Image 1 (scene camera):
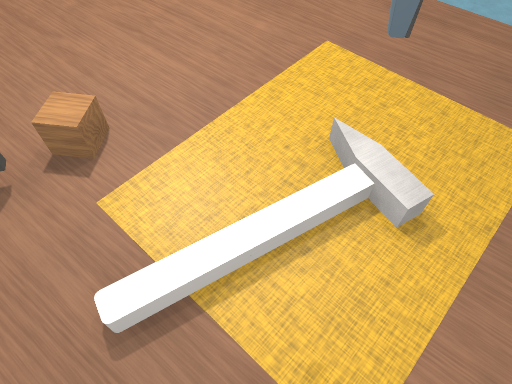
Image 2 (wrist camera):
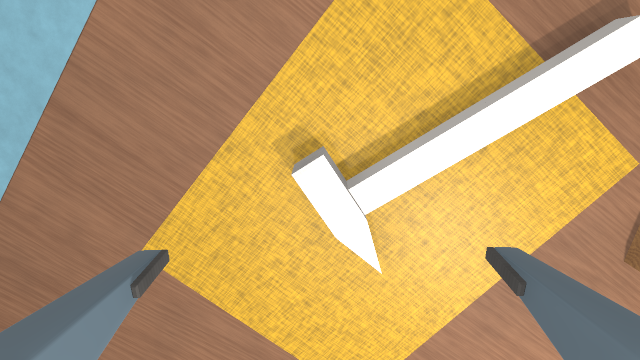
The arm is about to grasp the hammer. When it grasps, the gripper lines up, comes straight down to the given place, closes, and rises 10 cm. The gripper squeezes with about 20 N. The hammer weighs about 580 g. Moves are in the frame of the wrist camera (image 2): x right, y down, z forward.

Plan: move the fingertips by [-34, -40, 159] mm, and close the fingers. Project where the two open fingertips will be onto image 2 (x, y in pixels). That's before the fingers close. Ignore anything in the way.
[216, 158] and [341, 157]

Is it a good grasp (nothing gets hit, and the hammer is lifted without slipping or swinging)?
No

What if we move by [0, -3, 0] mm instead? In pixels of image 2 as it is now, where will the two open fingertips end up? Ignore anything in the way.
[169, 244] and [485, 242]

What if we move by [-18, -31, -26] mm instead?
[43, 146] and [464, 140]

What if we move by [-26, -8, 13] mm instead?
[110, 223] and [389, 221]

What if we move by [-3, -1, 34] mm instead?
[199, 233] and [438, 231]
